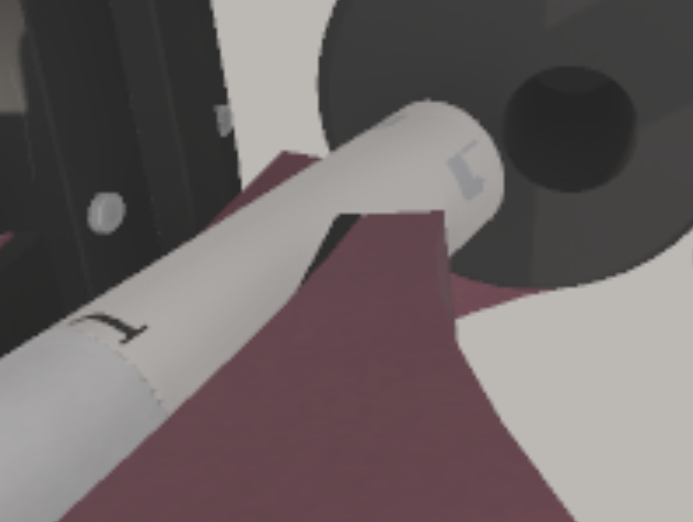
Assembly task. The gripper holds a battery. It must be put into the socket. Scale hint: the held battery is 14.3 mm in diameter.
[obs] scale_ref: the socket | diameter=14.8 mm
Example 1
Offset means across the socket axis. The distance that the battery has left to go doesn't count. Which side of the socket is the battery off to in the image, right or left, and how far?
Left, 12 mm
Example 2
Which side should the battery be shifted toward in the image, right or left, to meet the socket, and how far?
Right, 12 mm
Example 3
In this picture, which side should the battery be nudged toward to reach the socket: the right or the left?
It should be nudged toward the right.
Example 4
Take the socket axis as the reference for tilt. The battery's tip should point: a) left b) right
a
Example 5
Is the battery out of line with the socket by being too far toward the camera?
No
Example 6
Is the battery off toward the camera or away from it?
away
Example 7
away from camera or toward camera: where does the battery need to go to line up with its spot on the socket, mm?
toward camera, 4 mm
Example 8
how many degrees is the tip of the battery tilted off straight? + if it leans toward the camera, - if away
+6°
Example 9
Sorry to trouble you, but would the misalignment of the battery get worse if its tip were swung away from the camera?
No
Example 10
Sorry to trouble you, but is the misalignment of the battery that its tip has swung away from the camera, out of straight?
No
